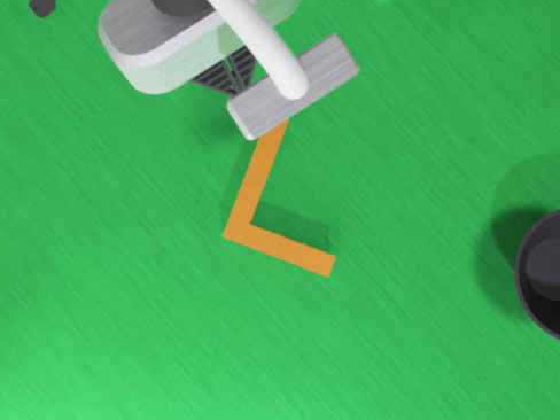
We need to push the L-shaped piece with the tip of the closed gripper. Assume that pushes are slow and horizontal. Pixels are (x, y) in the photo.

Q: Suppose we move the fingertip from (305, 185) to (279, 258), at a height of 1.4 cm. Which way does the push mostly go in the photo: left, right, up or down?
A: down

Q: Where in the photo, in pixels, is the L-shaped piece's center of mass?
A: (270, 196)

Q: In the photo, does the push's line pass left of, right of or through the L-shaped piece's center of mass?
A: Right of it

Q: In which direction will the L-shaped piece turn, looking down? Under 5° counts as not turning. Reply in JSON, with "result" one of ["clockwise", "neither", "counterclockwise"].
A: {"result": "clockwise"}
